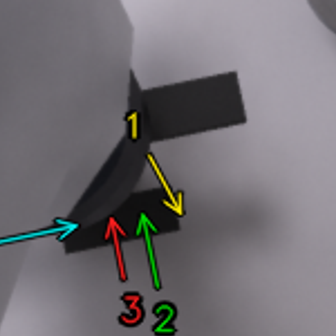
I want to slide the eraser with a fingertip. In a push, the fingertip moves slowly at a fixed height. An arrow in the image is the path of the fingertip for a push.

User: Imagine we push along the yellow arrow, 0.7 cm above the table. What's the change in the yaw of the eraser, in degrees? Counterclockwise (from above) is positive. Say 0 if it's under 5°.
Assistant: -37

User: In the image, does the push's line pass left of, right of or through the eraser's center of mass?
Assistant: Right of it

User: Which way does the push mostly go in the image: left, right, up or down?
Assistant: down
